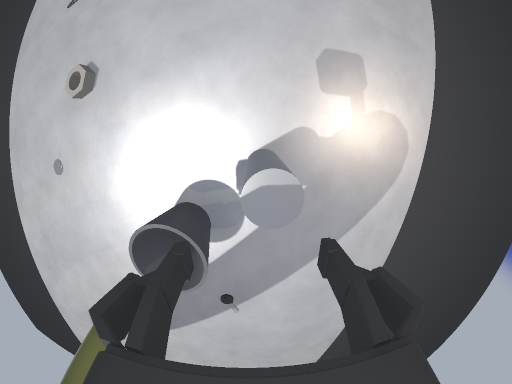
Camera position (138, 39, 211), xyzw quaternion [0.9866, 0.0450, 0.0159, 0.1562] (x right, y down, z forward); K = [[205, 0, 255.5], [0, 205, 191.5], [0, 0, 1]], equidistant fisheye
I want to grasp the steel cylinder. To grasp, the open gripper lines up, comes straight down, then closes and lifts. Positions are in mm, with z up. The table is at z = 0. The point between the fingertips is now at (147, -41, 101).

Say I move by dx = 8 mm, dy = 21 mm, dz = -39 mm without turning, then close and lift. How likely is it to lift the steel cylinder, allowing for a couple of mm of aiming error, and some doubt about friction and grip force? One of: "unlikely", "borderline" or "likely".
borderline

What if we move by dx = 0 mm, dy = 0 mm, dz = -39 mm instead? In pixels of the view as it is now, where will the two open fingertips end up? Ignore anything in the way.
(203, 228) and (305, 225)

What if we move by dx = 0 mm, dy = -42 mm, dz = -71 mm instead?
(210, 248) and (291, 247)

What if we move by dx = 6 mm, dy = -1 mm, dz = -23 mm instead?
(206, 240) and (317, 236)

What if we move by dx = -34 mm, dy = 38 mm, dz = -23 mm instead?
(155, 188) and (273, 185)
